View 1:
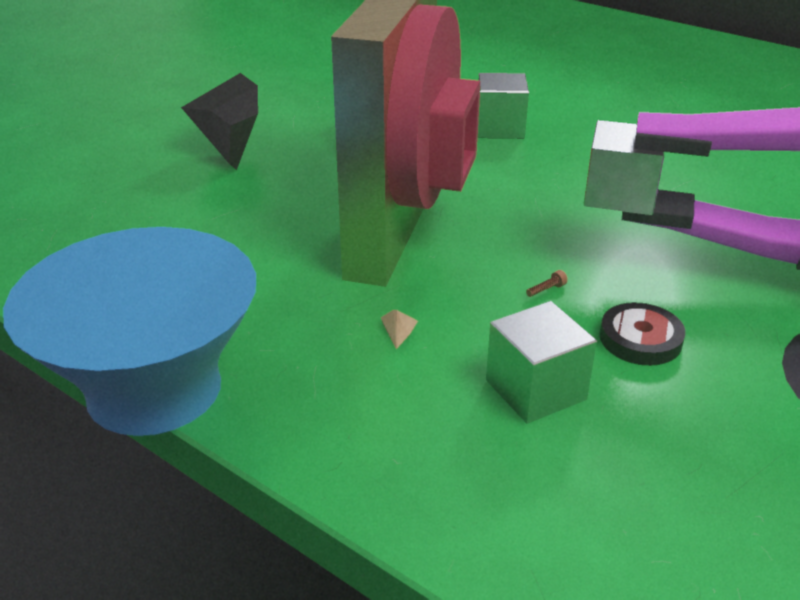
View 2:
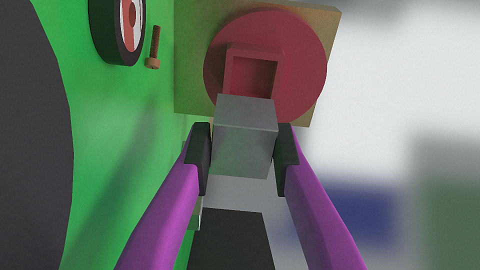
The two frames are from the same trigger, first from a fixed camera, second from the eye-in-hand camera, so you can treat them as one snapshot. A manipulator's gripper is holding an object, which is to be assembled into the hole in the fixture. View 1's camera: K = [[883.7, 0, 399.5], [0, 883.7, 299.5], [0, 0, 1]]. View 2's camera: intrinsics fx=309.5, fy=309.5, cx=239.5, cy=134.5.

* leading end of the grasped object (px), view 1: [589, 163]
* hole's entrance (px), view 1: [470, 135]
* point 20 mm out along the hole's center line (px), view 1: [504, 139]
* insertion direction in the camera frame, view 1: [-0.97, -0.15, 0.21]
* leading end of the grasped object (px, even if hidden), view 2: [242, 119]
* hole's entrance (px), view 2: [252, 79]
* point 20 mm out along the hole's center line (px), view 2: [253, 89]
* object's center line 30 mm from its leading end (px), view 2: [242, 145]
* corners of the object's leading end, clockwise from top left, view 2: [218, 93], [272, 99], [263, 143], [214, 138]
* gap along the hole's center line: 69 mm
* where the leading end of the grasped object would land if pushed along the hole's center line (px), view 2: [242, 79]
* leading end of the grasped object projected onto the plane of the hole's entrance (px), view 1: [470, 149]
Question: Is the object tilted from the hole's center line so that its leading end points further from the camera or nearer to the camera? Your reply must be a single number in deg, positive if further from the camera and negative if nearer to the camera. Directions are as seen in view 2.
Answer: 0
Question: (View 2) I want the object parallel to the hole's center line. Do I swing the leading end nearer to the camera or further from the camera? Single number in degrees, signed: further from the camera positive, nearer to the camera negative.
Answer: 0
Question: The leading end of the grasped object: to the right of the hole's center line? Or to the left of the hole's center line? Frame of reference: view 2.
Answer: left
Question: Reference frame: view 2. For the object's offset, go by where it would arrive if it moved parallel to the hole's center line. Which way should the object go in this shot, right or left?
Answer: It should go right.
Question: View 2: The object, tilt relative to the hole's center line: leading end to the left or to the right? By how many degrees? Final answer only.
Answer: 0°
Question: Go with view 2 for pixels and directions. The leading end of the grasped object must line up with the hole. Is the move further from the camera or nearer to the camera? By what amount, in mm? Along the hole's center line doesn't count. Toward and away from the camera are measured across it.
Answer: further, 1 mm
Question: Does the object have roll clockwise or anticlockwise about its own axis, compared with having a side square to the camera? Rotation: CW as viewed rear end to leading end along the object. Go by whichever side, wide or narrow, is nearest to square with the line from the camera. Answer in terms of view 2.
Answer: clockwise
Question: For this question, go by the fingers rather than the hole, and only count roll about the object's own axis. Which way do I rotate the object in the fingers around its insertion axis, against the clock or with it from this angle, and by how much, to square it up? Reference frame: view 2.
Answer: Against the clock, 7°
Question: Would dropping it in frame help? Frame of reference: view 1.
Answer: No
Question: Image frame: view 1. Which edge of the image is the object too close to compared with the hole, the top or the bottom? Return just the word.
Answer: bottom
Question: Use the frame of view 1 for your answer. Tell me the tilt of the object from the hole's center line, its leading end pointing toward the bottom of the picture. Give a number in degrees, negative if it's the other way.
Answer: 0
